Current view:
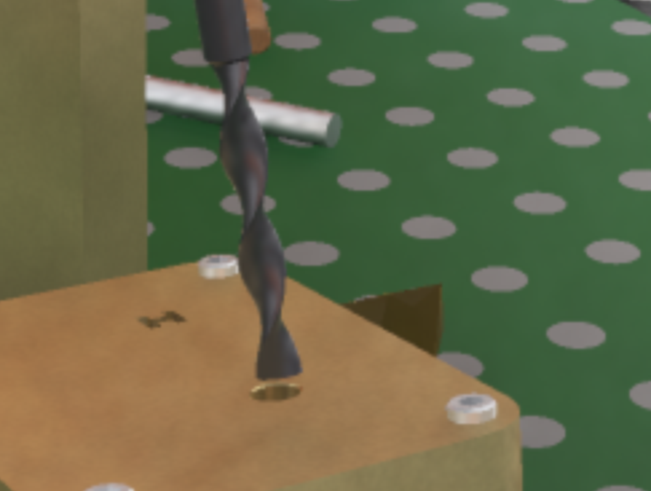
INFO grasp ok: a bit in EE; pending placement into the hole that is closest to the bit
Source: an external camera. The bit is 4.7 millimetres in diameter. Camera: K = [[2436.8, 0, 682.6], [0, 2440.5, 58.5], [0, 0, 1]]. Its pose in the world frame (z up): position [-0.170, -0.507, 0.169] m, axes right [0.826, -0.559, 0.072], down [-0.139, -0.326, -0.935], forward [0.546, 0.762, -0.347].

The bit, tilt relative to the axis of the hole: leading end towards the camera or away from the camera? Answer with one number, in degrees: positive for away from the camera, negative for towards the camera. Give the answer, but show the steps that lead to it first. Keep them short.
If it were straight, the bit would be seen about 71° from end-on
It's seen about 68° from end-on
Its back end leans 71 - 68 = 3° towards the camera, so its leading end points away from the camera
Final answer: 3

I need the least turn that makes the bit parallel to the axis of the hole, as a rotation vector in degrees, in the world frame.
[-1, 6, -1]

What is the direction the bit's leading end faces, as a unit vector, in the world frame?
[0.10, -0.15, -0.98]

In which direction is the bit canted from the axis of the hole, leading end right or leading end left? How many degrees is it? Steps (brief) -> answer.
Leading end at (279, 375)
30 mm back along its center line: (233, 88)
If it were straight, that would be at (261, 81)
The difference has a component of 28.3 px left
At about 10.51 px/mm, that's 28.3 / 10.51 = 2.7 mm
Its back end leans asin(2.7 / 30) = 5° that way, so its leading end points right
Final answer: right, 5 degrees

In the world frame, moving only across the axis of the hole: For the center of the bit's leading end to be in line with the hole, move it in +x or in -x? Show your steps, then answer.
Move right ≈ -0.5 mm, along [0.91, -0.40, 0.07]
Move away from the camera ≈ 6.1 mm, along [0.40, 0.90, -0.15]
x: -0.5 × 0.91 + 6.1 × 0.4 = 2.0 mm
Final answer: +x

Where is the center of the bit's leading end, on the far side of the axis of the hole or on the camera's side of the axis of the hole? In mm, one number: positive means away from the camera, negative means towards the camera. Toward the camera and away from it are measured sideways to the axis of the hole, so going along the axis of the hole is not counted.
-6.1

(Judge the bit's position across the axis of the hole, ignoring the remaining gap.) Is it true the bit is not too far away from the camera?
Yes

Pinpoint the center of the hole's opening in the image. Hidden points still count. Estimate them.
(275, 392)

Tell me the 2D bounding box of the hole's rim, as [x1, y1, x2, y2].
[250, 383, 300, 400]

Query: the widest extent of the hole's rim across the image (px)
50 px

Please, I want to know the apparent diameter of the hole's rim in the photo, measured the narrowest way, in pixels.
17 px

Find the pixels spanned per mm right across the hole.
9.9

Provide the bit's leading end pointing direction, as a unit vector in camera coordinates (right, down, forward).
[0.10, 0.95, 0.28]

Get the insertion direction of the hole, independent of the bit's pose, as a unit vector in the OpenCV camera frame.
[0.02, 0.98, 0.21]

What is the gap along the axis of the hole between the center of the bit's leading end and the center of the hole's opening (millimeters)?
3.9 mm

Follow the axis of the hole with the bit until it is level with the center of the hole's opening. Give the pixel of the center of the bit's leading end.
(281, 412)
